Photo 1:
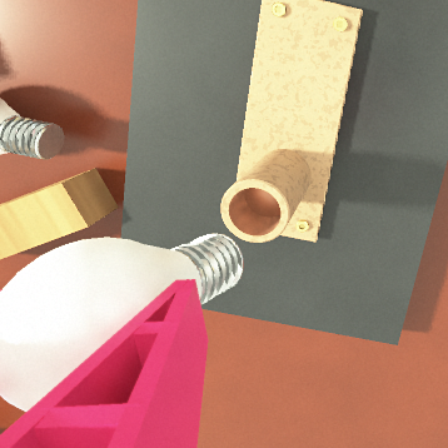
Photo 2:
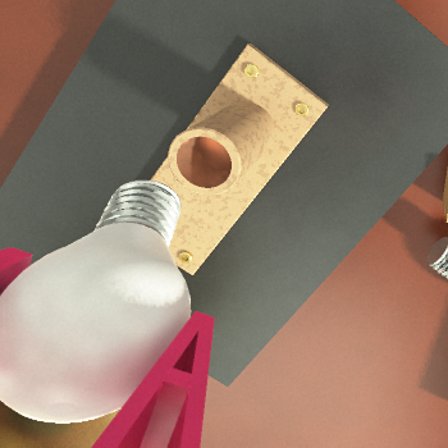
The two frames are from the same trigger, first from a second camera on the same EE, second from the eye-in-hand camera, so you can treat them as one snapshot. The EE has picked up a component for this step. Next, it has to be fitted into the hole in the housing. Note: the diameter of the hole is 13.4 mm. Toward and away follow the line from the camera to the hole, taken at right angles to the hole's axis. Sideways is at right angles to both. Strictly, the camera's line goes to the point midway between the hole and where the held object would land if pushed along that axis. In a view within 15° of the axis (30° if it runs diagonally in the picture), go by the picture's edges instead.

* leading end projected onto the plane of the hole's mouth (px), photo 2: (202, 160)
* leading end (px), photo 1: (221, 260)

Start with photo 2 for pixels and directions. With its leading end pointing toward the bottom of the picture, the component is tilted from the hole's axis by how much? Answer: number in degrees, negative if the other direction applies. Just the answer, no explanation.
-20.4

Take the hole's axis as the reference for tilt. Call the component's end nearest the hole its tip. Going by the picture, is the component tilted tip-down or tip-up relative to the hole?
tip-up
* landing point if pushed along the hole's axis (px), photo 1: (256, 213)
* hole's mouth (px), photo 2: (204, 162)
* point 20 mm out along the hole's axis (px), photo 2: (160, 196)
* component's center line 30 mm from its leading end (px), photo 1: (70, 333)
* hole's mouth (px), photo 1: (254, 212)
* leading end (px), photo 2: (148, 202)
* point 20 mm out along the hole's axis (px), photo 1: (225, 250)

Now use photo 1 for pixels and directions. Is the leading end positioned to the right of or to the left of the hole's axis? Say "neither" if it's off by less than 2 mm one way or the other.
neither
